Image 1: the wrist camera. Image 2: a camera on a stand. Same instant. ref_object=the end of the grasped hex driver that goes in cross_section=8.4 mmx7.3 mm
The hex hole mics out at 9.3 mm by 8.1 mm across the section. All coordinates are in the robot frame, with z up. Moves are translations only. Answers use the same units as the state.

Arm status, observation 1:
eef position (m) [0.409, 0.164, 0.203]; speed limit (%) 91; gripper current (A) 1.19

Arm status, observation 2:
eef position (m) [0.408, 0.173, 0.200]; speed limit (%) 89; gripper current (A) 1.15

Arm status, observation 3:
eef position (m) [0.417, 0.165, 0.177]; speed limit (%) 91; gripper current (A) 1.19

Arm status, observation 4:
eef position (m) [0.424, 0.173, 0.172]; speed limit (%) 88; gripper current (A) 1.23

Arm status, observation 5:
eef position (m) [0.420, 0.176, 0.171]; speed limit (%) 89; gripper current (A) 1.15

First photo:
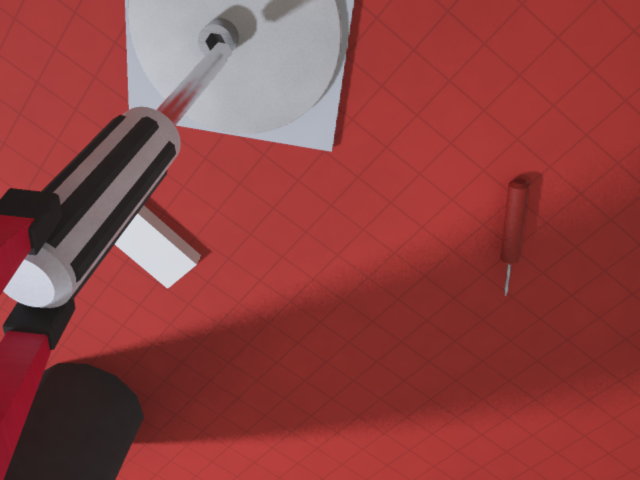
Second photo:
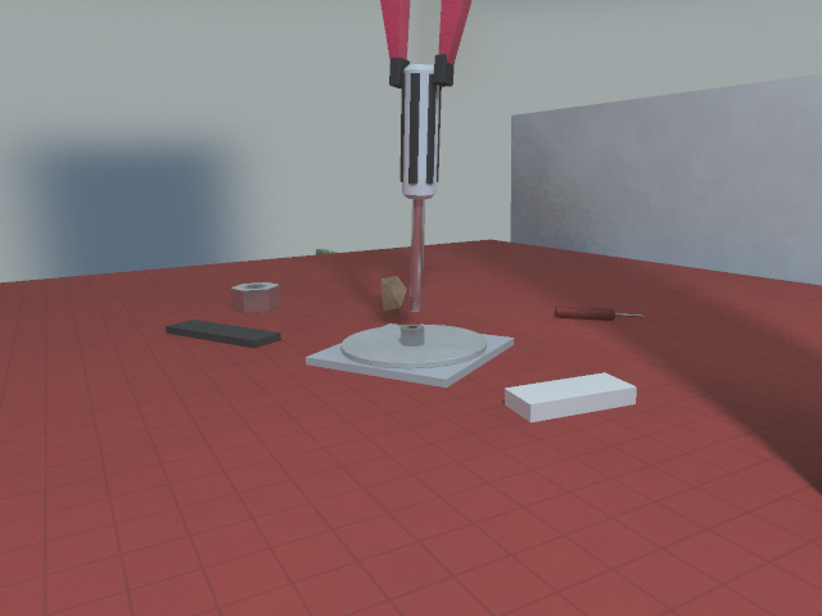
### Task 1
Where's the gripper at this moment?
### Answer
[0.420, 0.176, 0.171]

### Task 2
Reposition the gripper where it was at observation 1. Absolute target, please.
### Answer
[0.409, 0.164, 0.203]

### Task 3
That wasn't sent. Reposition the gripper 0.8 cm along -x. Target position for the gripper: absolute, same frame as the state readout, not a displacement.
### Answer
[0.412, 0.176, 0.171]

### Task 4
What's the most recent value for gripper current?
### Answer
1.15 A
